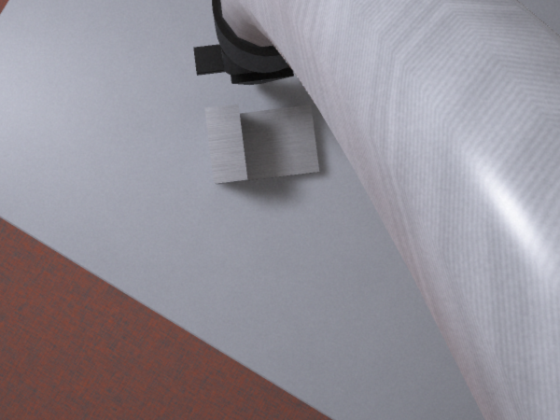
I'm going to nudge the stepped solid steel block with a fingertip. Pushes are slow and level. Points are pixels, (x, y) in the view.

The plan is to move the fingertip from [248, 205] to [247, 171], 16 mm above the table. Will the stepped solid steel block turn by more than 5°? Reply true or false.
false
